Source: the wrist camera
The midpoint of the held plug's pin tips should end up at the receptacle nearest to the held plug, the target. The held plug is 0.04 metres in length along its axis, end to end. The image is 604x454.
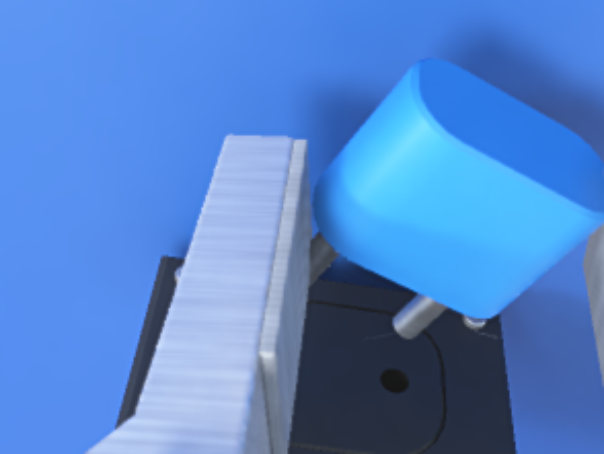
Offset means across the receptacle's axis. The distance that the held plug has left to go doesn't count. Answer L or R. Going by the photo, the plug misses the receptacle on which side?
L

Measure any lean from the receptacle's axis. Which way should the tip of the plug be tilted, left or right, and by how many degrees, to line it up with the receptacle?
Right, 22 degrees

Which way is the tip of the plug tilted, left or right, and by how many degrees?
Left, 22 degrees

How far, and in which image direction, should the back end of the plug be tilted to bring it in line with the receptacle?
22° to the left

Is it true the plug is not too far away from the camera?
Yes

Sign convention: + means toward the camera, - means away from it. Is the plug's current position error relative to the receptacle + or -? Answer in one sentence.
The error is +.

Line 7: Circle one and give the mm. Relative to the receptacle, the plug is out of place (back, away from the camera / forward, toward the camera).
Forward, toward the camera, 1.7 mm
